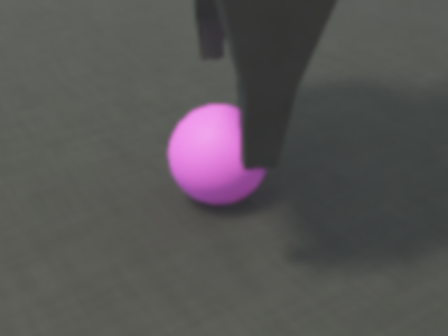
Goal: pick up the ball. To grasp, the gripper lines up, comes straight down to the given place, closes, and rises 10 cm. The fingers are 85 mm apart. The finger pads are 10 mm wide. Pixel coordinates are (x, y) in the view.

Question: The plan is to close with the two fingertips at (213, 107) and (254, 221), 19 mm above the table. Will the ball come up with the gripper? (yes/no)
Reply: yes
